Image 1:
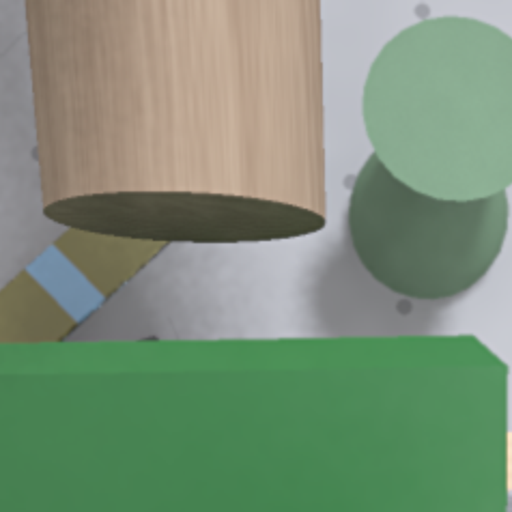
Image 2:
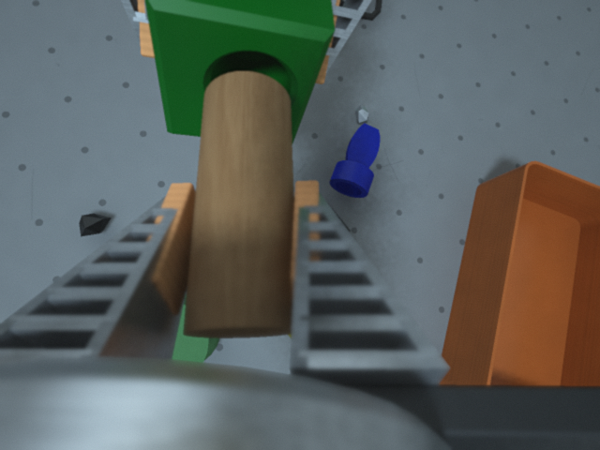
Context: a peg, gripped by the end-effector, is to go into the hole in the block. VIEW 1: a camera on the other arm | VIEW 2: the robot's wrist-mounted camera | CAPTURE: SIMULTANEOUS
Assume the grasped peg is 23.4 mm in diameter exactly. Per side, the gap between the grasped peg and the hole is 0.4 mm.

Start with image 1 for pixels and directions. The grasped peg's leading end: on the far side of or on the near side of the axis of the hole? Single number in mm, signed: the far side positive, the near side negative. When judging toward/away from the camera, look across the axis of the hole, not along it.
-5
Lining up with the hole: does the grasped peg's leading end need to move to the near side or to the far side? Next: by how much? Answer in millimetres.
5 mm to the far side
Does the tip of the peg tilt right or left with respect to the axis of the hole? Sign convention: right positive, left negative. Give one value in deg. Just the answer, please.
-1
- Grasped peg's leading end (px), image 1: (190, 221)
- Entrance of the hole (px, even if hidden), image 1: (198, 348)
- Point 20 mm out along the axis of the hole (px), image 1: (183, 123)
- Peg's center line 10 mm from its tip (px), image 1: (184, 96)
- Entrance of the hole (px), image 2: (251, 90)
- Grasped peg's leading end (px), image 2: (248, 105)
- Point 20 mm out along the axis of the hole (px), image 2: (251, 145)
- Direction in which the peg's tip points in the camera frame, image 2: [-0.04, -0.92, 0.38]
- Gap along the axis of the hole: 11 mm
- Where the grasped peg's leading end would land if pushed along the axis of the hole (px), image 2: (248, 76)
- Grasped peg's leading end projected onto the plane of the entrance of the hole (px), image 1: (199, 346)
